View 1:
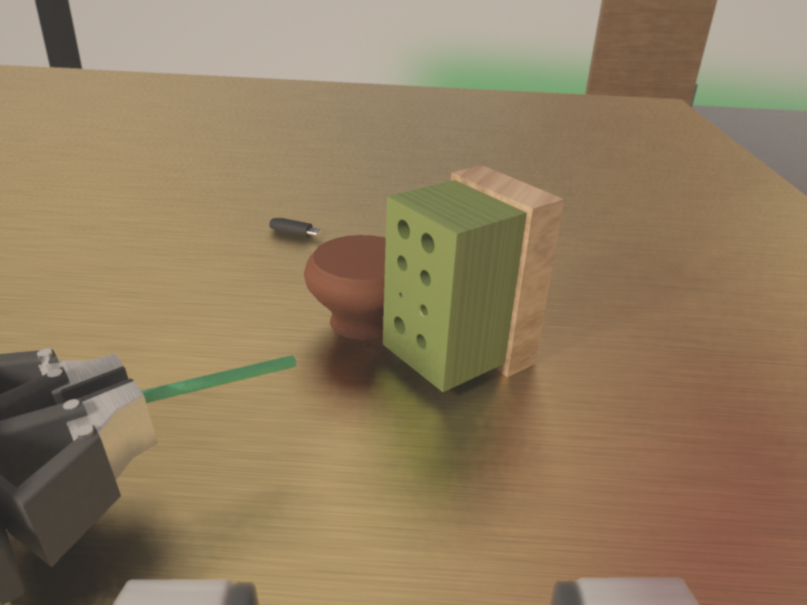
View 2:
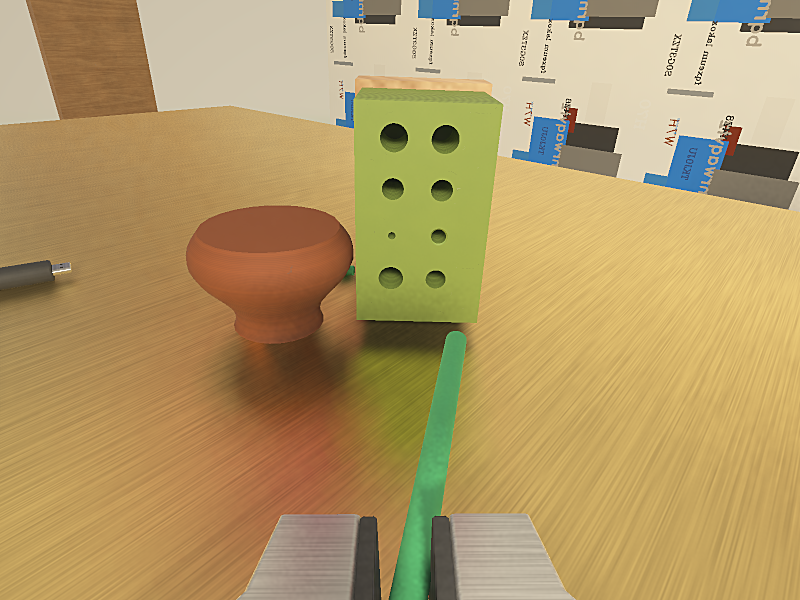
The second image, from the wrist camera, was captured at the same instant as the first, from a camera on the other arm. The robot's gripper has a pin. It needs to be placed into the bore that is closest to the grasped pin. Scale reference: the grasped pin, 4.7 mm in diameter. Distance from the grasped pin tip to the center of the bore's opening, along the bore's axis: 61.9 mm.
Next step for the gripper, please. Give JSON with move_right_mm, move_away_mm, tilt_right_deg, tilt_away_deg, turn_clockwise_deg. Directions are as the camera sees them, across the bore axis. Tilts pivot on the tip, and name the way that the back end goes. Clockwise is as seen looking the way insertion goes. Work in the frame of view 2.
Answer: {"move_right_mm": 0.3, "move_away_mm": -1.0, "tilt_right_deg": 11, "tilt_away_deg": 3, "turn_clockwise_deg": 0}
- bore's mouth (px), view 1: (423, 310)
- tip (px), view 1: (294, 360)
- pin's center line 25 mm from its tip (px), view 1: (227, 376)
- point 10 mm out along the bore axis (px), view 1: (404, 317)
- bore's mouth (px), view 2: (438, 237)
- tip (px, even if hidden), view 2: (456, 338)
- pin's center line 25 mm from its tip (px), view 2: (443, 409)
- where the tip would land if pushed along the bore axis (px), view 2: (438, 239)
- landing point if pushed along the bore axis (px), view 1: (423, 312)

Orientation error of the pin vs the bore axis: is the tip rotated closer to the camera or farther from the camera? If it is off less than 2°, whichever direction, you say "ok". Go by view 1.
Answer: closer

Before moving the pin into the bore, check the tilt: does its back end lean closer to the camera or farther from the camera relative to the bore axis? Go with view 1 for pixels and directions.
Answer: farther
